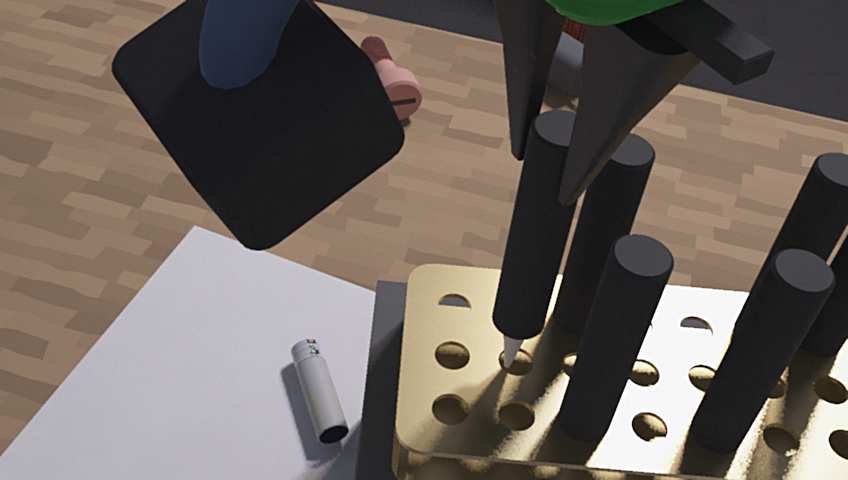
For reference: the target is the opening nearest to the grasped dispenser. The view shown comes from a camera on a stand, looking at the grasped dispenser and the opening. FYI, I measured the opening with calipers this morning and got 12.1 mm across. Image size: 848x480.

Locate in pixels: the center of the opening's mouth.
[515, 361]
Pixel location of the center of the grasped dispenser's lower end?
[507, 365]
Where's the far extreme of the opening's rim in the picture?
[519, 347]
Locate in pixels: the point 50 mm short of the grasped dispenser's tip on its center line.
[531, 263]
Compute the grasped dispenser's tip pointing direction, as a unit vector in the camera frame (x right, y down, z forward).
[-0.08, 0.70, 0.71]
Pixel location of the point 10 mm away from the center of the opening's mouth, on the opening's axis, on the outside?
[520, 343]
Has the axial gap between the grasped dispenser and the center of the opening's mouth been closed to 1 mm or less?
Yes
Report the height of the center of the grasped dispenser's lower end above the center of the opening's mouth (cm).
0.02 cm
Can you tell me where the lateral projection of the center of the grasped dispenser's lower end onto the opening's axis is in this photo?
[516, 360]
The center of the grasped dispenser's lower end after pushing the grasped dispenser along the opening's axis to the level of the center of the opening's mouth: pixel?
[507, 365]
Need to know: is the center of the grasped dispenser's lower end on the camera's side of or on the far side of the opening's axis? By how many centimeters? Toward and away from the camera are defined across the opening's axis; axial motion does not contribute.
Camera's side, 0.27 cm
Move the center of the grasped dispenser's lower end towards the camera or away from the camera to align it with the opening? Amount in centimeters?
Away, 0.27 cm
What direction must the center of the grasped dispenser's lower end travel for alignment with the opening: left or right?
Right
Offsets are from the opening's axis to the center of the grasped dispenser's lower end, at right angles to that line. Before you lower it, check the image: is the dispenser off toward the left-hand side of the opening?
Yes
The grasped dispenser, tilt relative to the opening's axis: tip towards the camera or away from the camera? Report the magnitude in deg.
Towards, 1°
